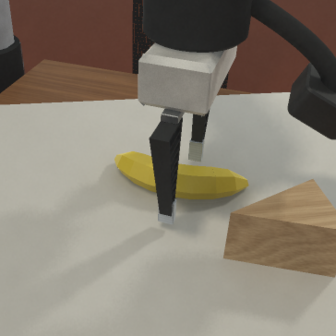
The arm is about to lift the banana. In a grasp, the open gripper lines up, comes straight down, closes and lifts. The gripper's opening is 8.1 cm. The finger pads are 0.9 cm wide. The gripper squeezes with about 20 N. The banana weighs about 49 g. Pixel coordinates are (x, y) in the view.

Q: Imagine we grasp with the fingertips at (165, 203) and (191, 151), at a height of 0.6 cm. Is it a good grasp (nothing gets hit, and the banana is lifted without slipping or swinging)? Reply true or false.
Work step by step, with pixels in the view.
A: Way in: clear.
The fingers overlap it by 1.9 cm from their tips.
Width at the pads: 2.9 cm
Once gripped, the pads press on it about 5° from head-on.
Weight: about 49 g
Center of mass: (175, 176), 0.6 cm horizontally from the middle of where it's gripped
The pads can hold that.
Answer: true
